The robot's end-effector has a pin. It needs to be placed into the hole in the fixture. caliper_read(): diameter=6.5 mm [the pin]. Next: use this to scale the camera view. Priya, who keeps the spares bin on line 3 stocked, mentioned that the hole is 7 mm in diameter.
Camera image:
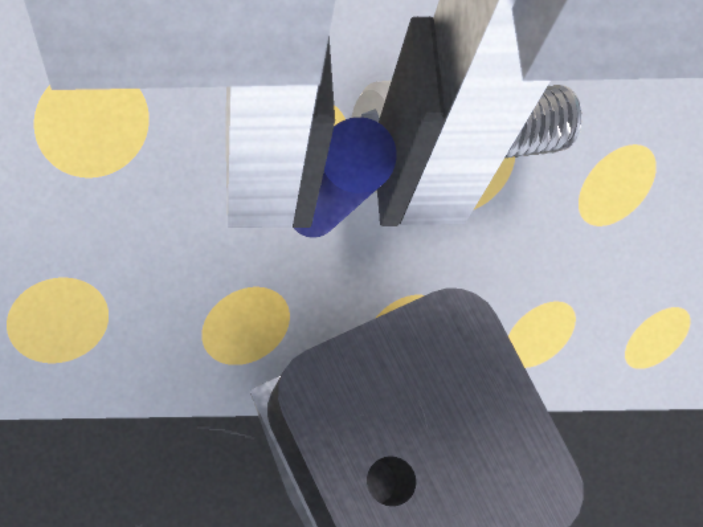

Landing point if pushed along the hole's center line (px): (299, 252)
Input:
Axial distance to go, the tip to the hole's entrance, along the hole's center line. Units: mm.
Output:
Hard to tell from nearly end-on: probably 16 to 30 mm. A side view would help.
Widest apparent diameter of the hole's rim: 51 px
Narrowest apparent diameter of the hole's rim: 49 px
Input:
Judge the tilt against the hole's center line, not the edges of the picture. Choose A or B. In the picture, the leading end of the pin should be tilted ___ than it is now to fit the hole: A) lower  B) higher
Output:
A
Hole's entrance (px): (391, 481)
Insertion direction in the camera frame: [0.01, 0.16, 0.99]
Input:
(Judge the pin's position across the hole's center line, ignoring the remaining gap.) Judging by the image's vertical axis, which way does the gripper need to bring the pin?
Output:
Down
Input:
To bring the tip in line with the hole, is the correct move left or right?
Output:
Right
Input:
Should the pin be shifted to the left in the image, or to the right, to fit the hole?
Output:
It should be shifted to the right.
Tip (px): (313, 211)
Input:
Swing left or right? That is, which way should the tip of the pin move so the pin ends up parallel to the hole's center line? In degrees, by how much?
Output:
0°
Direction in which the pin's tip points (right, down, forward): [0.01, -0.01, 1.00]
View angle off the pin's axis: 10°
